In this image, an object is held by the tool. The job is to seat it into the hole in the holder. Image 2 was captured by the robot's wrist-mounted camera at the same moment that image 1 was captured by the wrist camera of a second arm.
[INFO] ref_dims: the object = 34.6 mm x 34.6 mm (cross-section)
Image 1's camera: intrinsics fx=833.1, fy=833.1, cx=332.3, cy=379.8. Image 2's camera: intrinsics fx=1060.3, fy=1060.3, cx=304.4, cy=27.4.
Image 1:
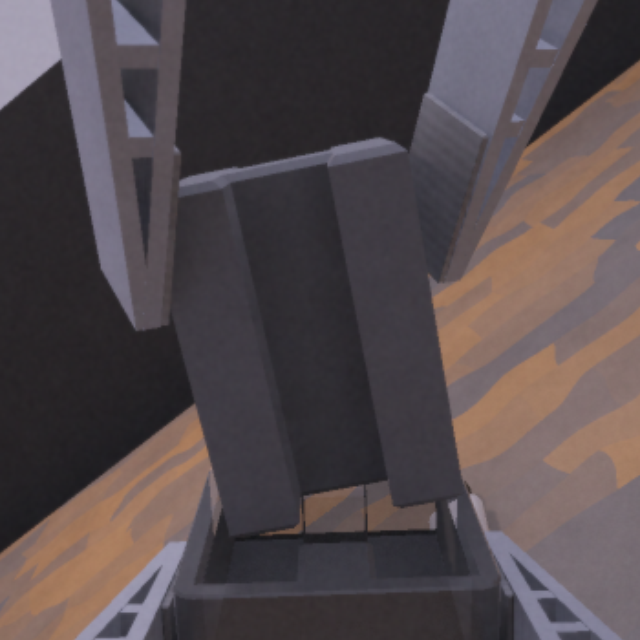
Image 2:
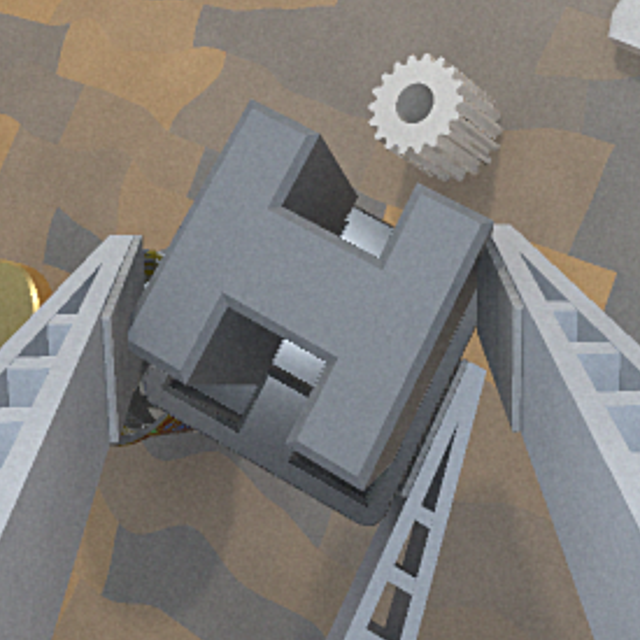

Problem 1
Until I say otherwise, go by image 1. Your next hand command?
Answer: Swing the object's rear end 9° right, pivoting on its leading end. Move the object 1.8 mm left and 6.6 mm to the near side. Then push it straight in.
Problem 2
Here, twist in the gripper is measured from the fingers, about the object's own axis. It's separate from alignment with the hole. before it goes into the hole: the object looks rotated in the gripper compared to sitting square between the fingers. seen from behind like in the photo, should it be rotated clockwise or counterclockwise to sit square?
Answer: counterclockwise
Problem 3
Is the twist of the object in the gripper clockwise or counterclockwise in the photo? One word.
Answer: clockwise
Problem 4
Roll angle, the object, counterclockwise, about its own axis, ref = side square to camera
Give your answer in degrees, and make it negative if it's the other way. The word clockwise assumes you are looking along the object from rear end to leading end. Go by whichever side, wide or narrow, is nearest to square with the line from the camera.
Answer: -3
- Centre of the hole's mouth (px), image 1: (334, 514)
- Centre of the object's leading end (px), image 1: (344, 473)
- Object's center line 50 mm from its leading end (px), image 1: (280, 168)
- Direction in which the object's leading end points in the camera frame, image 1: [0.19, 0.94, 0.30]
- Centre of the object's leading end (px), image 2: (347, 309)
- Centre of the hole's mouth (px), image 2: (319, 338)
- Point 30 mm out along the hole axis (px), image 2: (320, 348)
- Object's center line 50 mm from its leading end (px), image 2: (302, 282)
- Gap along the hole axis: 4.1 mm
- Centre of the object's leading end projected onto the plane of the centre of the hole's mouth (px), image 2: (346, 308)
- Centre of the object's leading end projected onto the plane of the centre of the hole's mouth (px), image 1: (345, 496)
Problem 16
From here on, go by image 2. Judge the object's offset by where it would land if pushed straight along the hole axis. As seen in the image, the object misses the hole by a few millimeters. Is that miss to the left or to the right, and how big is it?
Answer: To the right, 4.7 mm
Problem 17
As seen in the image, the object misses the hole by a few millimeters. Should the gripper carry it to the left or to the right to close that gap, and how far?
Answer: To the left, 4.7 mm
